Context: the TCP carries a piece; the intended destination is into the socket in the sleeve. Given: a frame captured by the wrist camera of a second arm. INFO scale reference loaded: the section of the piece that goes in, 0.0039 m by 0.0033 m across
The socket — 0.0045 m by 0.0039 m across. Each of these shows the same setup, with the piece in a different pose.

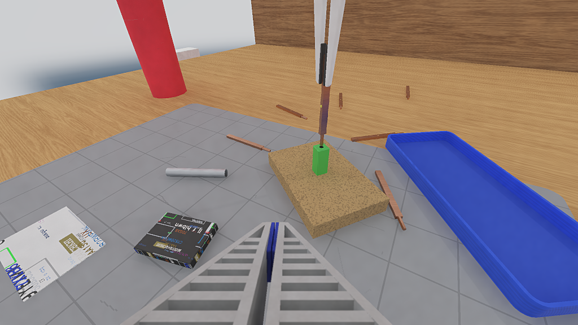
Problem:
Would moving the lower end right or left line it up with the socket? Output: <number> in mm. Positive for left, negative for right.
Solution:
0

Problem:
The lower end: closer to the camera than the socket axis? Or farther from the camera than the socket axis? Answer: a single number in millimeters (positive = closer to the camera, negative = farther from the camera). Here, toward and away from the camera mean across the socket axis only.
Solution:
0
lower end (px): [321, 145]

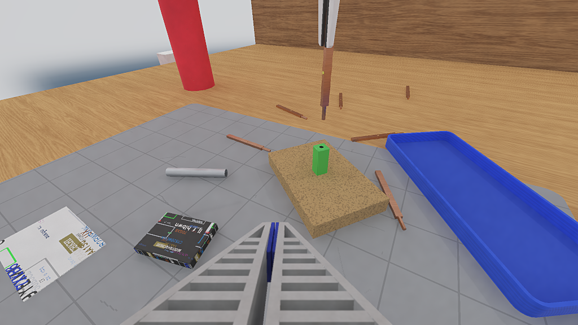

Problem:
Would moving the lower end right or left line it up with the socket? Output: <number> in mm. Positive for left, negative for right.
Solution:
0

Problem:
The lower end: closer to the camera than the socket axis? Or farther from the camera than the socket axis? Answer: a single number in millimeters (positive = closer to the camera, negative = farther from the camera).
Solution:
0
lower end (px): [323, 119]

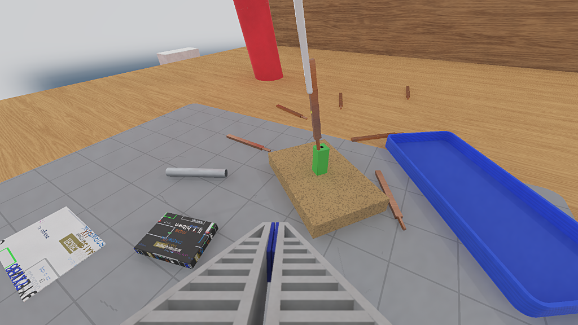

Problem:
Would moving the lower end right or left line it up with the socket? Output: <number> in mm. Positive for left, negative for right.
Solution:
-2

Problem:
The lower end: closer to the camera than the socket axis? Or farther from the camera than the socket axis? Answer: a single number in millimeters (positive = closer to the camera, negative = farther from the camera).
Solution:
8
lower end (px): [318, 149]

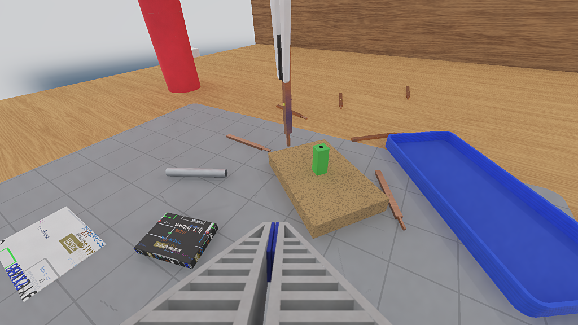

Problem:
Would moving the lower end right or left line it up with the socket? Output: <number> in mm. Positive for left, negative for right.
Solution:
-32

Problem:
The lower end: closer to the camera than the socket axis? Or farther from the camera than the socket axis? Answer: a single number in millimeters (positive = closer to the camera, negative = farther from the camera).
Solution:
14
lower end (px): [288, 145]

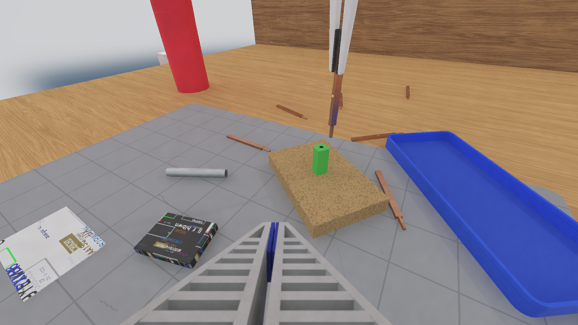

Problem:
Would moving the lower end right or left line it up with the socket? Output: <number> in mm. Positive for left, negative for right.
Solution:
8

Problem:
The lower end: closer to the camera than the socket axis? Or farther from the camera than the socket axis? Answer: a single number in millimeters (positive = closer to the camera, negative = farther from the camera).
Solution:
-2
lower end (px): [330, 137]

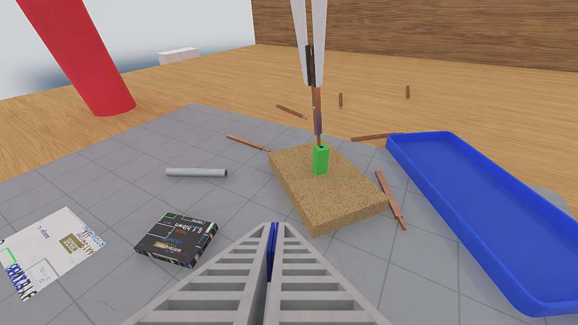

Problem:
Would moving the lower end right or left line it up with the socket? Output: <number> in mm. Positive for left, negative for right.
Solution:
-3

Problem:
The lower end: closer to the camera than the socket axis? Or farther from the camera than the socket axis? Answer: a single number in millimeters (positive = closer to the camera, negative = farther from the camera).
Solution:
1
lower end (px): [318, 145]

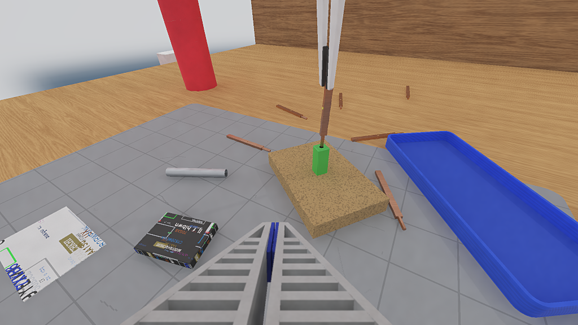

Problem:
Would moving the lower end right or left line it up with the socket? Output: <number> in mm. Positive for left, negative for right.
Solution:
0

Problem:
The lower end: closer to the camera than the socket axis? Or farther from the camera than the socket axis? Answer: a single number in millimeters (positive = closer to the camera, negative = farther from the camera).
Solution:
-1
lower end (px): [321, 146]

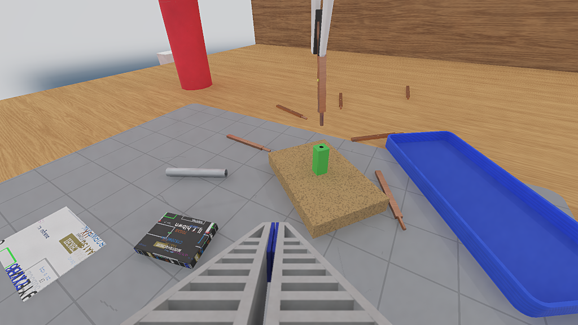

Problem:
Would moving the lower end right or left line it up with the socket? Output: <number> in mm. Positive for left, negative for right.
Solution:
-1

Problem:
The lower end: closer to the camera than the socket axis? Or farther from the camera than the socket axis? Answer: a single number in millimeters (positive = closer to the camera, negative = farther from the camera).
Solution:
-1
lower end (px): [321, 125]
